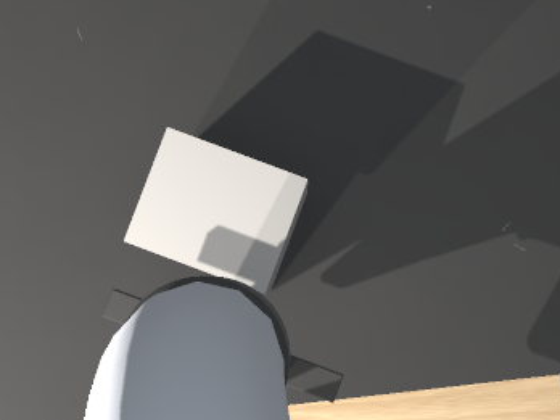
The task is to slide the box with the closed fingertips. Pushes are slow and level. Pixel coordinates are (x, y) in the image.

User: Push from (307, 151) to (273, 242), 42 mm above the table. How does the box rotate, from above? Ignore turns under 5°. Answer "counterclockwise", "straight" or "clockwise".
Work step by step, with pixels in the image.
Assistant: In the image, it goes mostly down.
The center of mass is at (222, 214).
The push's line passes right of the center of mass.
Pushing down, right of the center of mass, turns it clockwise.
Answer: clockwise
